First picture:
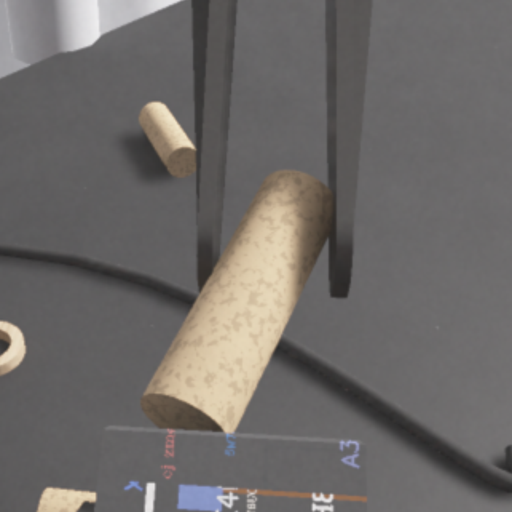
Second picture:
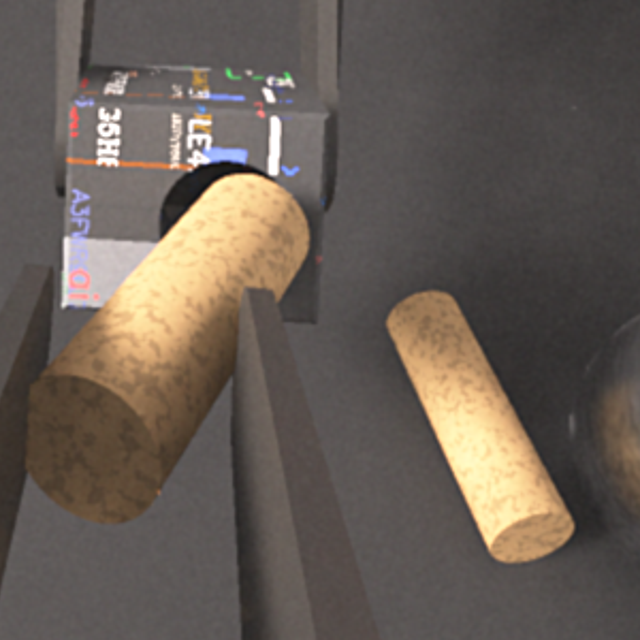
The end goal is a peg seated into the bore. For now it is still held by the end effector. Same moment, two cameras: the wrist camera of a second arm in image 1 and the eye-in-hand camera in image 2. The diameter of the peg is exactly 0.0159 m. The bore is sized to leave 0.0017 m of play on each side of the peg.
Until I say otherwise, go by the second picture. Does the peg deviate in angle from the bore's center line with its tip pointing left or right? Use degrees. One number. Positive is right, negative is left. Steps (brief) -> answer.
Tip at (252, 229)
50 mm back along its center line: (93, 439)
If it were straight, that would be at (287, 394)
The difference has a component of 202.6 px left
At about 10.44 px/mm, that's 202.6 / 10.44 = 19.4 mm
Its rear end leans asin(19.4 / 50) = 23° that way, so its tip points right
=> 23
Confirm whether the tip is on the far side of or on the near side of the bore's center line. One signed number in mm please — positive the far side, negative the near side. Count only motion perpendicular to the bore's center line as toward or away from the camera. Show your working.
The second picture: tip at (252, 229), bore at (225, 226)
The first picture: tip at (183, 422), bore at (202, 458)
Let g be the gap along the axis, d the offset away from the second picture's camera, and s the offset to the right in the second picture
s ≈ 3.6 mm
In the second picture it looks 0.8 mm out along the axis: 0.3 g + 0.95 d - 0.04 s = 0.8
In the first picture it looks 5.4 mm out along the axis: 0.97 g - 0.23 d + 0.04 s = 5.4
Solving: g = 5.3 mm, d = -0.7 mm
=> -0.7
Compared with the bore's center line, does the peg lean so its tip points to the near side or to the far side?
Near side
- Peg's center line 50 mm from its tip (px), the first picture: (296, 207)
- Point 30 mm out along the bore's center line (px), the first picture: (212, 289)
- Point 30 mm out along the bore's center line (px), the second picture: (236, 305)
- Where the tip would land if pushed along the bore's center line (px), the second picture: (249, 217)
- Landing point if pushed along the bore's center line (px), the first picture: (181, 454)
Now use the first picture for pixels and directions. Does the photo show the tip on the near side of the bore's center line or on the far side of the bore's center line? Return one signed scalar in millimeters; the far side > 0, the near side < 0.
-1.3
